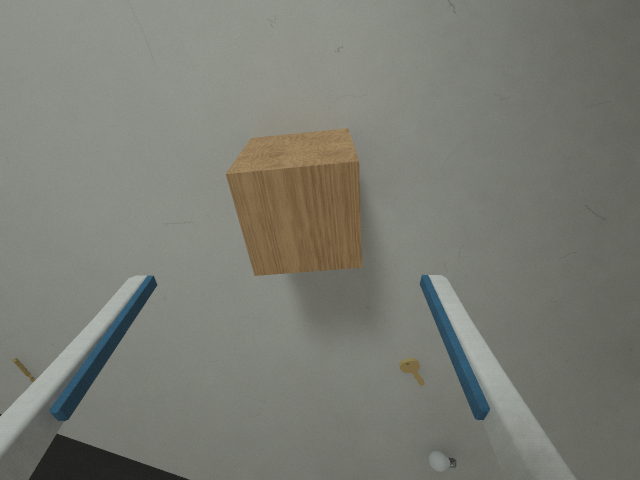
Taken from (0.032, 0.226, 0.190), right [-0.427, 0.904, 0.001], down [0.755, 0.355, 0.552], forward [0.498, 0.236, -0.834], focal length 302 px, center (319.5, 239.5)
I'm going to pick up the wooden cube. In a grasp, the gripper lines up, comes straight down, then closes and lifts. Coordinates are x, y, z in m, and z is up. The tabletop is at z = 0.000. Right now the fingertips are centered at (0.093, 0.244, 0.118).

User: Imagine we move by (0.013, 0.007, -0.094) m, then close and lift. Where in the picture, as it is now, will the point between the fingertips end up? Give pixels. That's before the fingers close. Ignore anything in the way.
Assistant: (304, 194)

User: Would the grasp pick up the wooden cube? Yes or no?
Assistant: Yes

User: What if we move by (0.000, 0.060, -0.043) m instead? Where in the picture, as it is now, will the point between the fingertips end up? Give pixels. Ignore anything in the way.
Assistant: (412, 260)

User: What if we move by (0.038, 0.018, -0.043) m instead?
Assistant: (300, 286)

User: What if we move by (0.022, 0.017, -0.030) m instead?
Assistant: (310, 280)

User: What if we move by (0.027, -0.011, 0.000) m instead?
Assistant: (230, 322)
